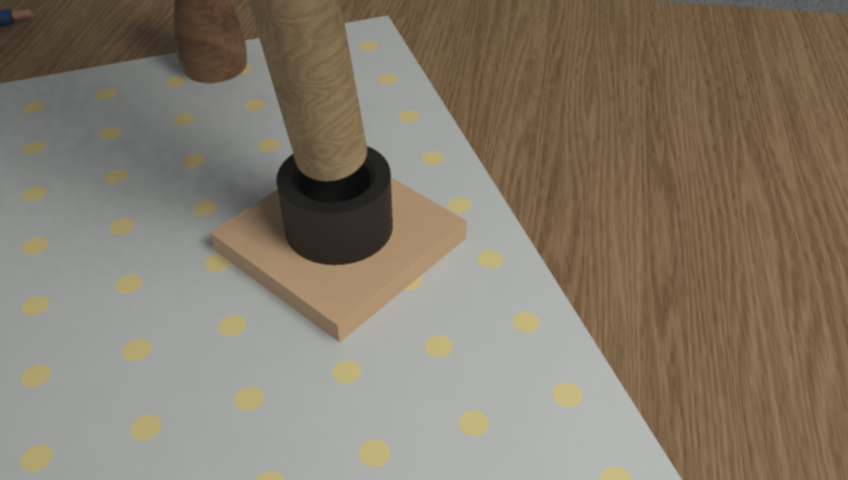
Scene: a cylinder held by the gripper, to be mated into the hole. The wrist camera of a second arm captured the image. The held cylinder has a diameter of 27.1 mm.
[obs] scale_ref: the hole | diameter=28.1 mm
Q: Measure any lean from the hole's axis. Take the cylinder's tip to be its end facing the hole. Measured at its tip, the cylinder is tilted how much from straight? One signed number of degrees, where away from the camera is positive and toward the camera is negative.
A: +10°

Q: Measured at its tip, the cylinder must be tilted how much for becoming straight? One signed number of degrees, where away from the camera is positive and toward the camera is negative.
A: -10°

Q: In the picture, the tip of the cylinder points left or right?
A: right

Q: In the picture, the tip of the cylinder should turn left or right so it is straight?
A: left

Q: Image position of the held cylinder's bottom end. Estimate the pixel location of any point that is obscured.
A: [331, 156]

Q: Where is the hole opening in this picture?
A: [333, 175]

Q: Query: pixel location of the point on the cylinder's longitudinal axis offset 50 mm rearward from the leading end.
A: [308, 55]

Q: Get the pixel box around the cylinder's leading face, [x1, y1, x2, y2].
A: [301, 133, 362, 179]

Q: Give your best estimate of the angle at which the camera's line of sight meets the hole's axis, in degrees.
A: 51 degrees

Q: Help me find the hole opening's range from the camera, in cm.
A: 31.6 cm

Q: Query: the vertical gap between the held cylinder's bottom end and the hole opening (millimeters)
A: 9.3 mm

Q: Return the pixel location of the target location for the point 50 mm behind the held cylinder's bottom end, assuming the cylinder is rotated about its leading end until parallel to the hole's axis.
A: [319, 37]

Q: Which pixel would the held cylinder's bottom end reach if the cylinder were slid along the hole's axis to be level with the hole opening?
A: [333, 175]
